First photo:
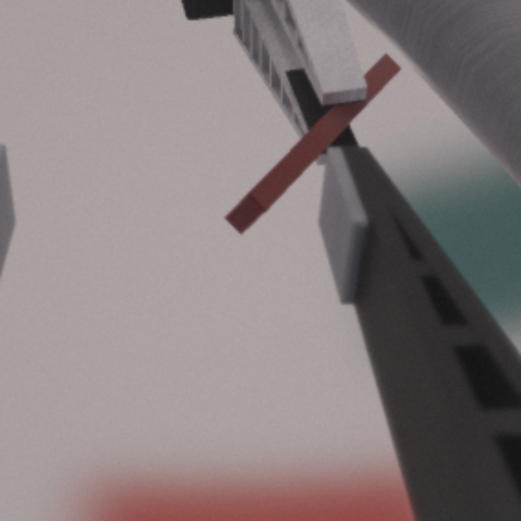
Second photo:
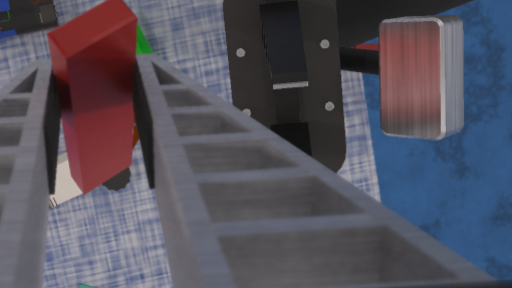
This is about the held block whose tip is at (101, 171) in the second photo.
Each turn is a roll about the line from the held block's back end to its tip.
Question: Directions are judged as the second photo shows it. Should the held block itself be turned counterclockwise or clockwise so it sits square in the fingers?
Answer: Clockwise

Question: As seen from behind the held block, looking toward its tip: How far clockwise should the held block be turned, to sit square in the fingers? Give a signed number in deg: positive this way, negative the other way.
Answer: 30.5

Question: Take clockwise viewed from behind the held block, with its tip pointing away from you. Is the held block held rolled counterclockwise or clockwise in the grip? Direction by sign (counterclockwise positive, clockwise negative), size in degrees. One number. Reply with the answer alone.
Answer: 30.5

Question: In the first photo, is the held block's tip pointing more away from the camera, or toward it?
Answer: Toward

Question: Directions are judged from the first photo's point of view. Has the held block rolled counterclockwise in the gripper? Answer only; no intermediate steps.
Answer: No
